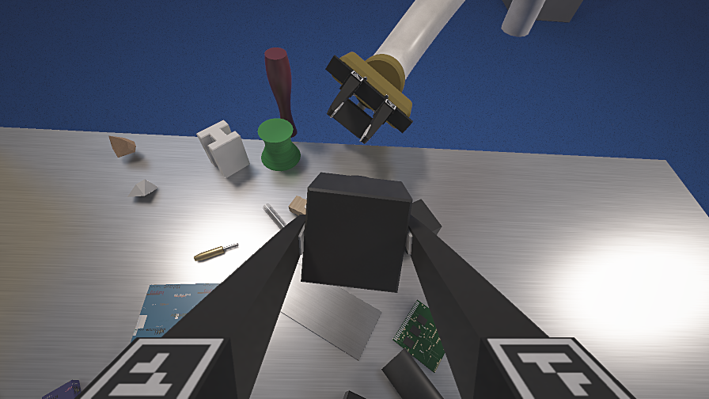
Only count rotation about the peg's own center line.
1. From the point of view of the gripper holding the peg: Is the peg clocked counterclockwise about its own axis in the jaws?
No
